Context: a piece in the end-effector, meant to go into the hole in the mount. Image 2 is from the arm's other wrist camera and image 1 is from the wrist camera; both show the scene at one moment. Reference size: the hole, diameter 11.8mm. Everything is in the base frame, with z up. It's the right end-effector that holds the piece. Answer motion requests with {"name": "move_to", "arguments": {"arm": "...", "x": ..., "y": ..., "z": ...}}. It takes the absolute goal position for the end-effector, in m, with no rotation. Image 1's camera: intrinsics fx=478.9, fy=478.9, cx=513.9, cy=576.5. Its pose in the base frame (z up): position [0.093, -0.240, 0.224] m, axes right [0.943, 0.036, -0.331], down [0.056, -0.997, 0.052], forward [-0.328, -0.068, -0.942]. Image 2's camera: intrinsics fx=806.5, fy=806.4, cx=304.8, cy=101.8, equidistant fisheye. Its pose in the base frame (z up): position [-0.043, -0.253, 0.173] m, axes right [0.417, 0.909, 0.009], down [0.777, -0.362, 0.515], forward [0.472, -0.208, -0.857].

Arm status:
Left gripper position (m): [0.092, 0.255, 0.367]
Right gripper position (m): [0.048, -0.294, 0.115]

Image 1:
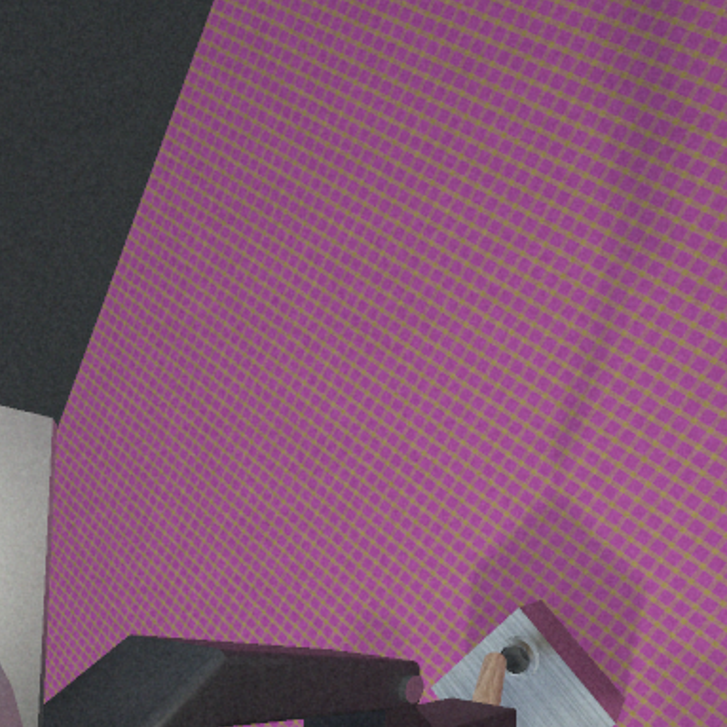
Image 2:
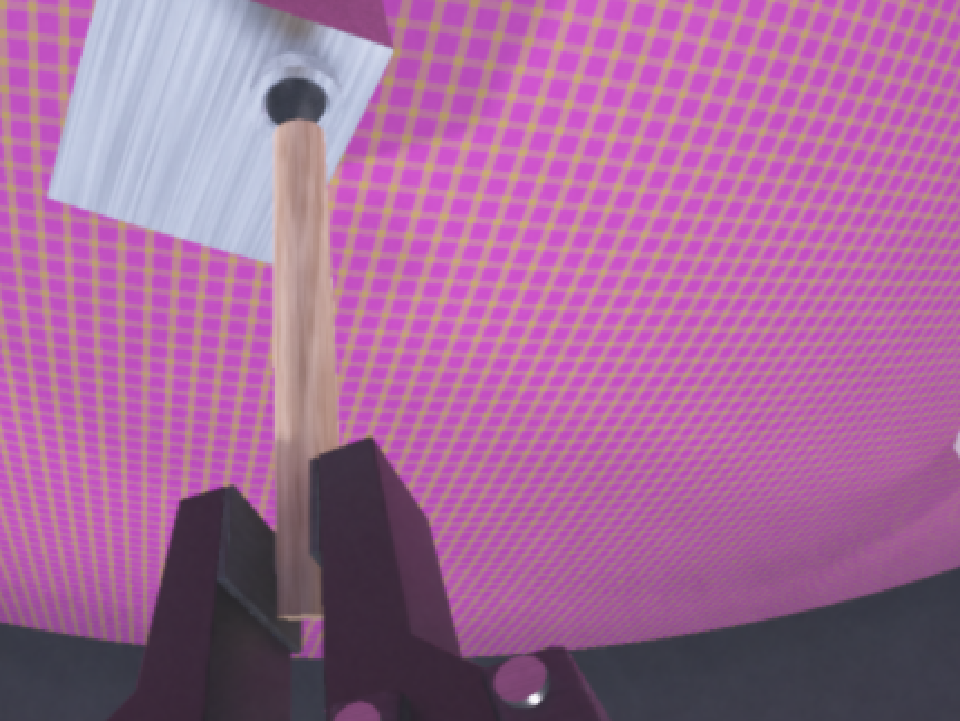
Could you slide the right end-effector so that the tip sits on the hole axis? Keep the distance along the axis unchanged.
{"name": "move_to", "arguments": {"arm": "right", "x": 0.051, "y": -0.296, "z": 0.115}}
